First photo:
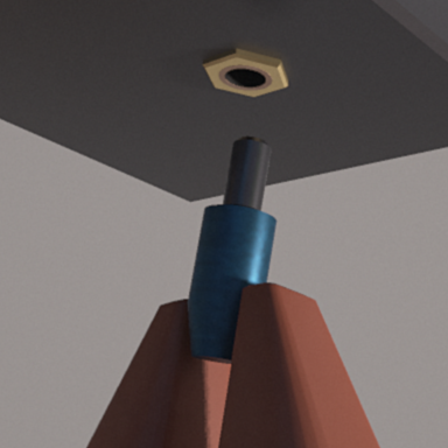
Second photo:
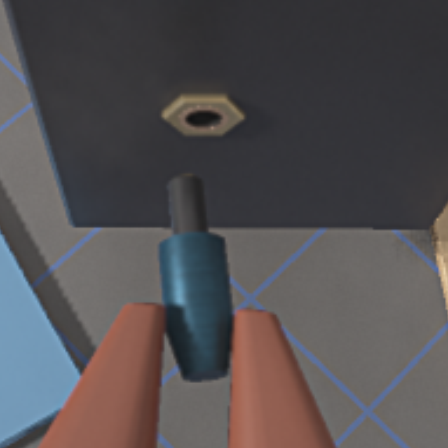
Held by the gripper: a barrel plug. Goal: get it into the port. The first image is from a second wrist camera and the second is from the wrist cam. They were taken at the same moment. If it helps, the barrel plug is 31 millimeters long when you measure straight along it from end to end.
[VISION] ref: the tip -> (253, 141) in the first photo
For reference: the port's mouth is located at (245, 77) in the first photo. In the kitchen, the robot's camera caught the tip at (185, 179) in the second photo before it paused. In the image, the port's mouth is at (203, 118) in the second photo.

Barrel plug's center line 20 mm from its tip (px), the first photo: (229, 278)
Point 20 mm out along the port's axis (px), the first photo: (231, 206)
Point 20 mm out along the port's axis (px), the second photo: (204, 235)
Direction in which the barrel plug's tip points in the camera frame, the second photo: [-0.11, -0.93, 0.34]
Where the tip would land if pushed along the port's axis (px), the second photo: (185, 118)
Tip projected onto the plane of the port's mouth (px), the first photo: (260, 73)

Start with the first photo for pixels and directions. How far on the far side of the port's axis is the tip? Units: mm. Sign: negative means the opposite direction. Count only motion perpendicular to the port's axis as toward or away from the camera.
-2.0

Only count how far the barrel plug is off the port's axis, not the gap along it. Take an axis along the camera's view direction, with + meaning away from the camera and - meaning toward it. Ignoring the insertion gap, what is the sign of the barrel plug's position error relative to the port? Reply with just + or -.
-

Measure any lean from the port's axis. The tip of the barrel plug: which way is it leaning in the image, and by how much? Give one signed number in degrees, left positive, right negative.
-3°

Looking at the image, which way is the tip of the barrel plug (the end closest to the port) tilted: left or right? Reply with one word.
right

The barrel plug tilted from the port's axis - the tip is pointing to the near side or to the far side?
Near side

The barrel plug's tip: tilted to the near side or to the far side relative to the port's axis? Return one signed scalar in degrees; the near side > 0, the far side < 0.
+4
